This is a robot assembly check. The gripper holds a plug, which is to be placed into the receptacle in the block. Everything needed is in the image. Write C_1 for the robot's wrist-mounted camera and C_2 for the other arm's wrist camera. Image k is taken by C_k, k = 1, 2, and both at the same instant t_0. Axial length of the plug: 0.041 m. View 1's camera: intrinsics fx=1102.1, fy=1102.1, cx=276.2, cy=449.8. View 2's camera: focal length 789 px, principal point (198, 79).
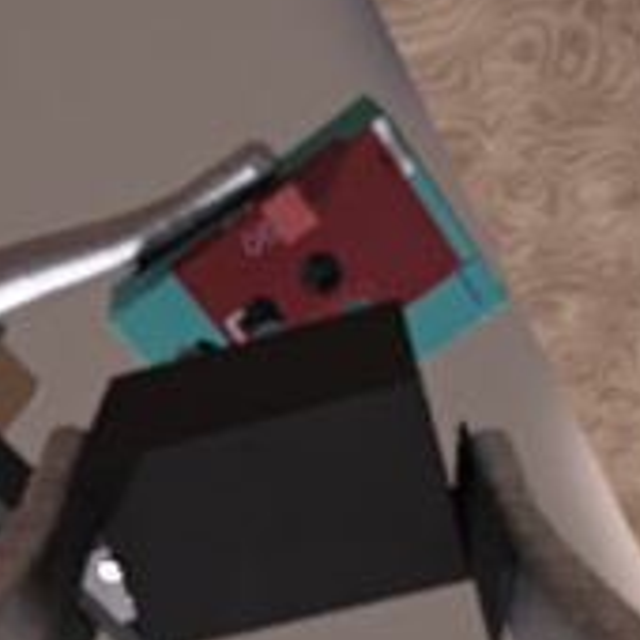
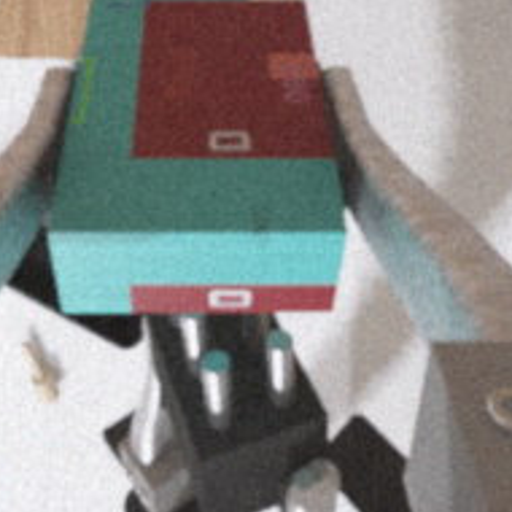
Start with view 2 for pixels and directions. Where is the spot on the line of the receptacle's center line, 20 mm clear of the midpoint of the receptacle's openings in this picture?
(187, 279)
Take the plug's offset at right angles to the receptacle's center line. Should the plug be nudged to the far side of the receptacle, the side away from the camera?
No
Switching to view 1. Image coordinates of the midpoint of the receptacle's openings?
(284, 343)
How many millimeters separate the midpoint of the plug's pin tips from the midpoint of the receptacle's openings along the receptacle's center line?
28.1 mm
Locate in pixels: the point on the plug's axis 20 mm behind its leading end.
(281, 438)
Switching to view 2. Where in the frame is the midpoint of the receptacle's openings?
(186, 204)
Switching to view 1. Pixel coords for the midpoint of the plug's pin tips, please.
(285, 376)
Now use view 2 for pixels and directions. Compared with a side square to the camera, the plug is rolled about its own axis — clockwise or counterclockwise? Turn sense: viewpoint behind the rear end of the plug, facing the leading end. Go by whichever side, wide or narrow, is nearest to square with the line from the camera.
Clockwise
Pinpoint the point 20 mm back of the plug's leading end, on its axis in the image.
(229, 367)
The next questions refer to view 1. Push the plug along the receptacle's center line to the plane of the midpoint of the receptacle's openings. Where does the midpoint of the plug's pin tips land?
(266, 309)
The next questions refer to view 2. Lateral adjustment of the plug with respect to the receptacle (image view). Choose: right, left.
Left
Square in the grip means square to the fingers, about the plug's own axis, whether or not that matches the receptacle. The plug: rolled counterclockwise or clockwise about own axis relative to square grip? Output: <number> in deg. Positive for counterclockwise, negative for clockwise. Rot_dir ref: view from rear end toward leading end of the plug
17
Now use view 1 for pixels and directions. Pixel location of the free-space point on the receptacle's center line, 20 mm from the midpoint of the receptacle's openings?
(299, 392)
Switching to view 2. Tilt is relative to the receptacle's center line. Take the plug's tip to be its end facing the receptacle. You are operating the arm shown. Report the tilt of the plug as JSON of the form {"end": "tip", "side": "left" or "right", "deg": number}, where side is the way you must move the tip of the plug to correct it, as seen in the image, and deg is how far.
{"end": "tip", "side": "right", "deg": 4}
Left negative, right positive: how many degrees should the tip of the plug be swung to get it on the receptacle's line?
4°
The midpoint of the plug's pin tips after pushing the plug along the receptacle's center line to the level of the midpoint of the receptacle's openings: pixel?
(227, 198)
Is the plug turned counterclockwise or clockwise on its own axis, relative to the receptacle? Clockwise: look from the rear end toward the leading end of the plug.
Clockwise
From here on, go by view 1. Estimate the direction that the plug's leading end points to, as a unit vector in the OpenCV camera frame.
[0.03, -0.45, 0.89]
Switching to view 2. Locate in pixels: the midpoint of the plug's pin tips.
(224, 300)
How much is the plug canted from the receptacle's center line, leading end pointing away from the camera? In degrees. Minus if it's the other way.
6
